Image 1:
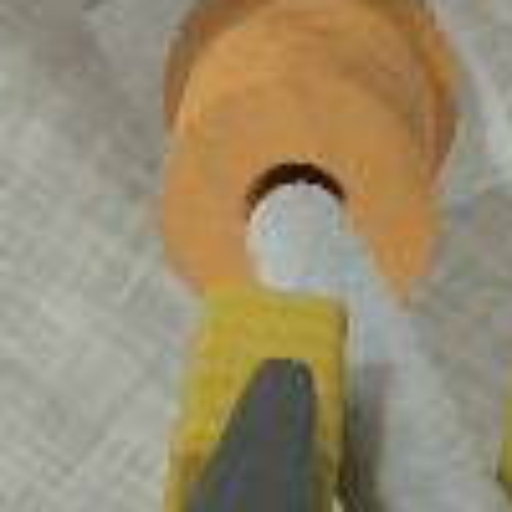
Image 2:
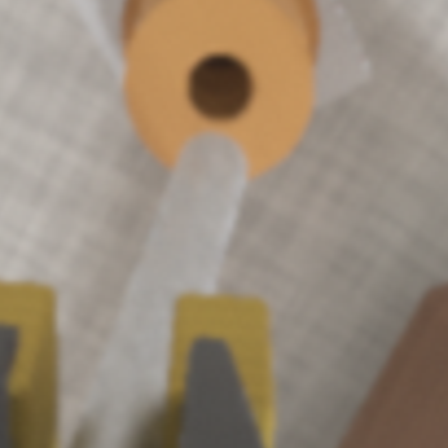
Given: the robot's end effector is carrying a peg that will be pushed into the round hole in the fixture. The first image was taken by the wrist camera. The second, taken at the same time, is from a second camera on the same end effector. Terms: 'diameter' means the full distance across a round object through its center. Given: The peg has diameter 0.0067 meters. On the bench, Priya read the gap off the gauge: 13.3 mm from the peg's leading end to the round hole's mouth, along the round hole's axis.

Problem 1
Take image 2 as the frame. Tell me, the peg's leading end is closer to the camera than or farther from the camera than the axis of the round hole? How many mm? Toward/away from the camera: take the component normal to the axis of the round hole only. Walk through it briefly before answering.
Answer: Image 2: tip at (213, 165), round hole at (219, 88)
Image 1: tip at (299, 234), round hole at (297, 211)
Let g be the gap along the axis, d the offset away from image 2's camera, and s the offset to the right in image 2
s ≈ -0.4 mm
In image 2 it looks 7.0 mm out along the axis: 0.25 g + 0.97 d + 0.01 s = 7.0
In image 1 it looks 1.4 mm out along the axis: 0.38 g - 0.93 d + 0.01 s = 1.4
Solving: g = 13.1 mm, d = 3.8 mm
Final answer: 3.8 mm farther
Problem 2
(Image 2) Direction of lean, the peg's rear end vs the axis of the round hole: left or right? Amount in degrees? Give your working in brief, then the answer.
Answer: Tip at (213, 165)
30 mm back along its center line: (154, 342)
If it were straight, that would be at (208, 289)
The difference has a component of 53.0 px left
At about 12.84 px/mm, that's 53.0 / 12.84 = 4.1 mm
Its rear end leans asin(4.1 / 30) = 8° that way, so its tip points right
Final answer: 8° left
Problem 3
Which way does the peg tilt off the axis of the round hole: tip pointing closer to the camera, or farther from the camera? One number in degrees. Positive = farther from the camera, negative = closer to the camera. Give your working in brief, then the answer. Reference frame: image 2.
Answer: If it were straight, the peg would be seen about 18° from end-on
It's seen about 28° from end-on
Its rear end leans 28 - 18 = 10° farther from the camera, so its tip points closer to the camera
Final answer: -10
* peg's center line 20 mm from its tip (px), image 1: (338, 320)
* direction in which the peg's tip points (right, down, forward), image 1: [-0.16, -0.29, 0.94]
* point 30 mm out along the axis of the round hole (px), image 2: (216, 182)
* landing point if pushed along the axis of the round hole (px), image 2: (214, 125)
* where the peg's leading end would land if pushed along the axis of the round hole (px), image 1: (308, 161)
